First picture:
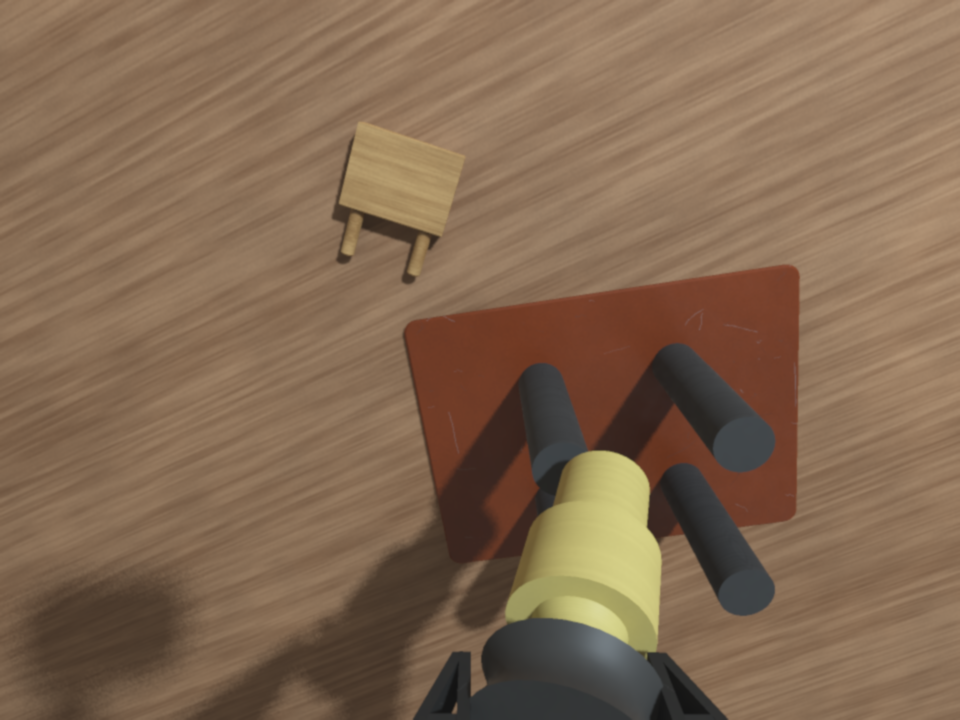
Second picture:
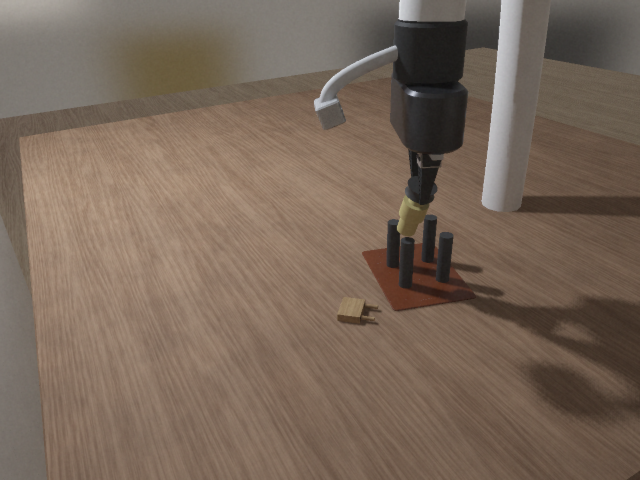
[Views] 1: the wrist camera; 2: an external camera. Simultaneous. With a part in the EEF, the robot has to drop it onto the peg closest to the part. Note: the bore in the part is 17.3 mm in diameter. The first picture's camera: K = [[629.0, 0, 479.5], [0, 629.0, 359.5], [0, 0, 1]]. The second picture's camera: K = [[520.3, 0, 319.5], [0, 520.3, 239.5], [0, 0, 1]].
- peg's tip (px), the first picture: (562, 469)
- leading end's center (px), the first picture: (604, 485)
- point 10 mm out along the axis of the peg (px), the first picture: (567, 489)
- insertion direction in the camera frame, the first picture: [0.00, -0.33, 0.94]
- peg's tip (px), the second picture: (407, 240)
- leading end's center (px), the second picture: (406, 229)
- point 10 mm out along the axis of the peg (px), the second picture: (408, 232)
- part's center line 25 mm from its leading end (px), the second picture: (411, 214)
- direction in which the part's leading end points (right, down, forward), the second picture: [-0.15, 0.70, 0.70]
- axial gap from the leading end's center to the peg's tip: 0.90 cm
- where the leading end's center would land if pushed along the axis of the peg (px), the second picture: (405, 236)
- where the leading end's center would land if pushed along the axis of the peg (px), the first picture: (598, 468)

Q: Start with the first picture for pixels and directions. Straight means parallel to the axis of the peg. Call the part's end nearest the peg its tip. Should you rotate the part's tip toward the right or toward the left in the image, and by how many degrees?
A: Toward the left, 19°

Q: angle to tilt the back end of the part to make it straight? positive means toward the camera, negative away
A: +5°

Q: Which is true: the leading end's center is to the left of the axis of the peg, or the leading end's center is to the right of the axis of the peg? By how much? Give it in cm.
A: 0.94 cm right
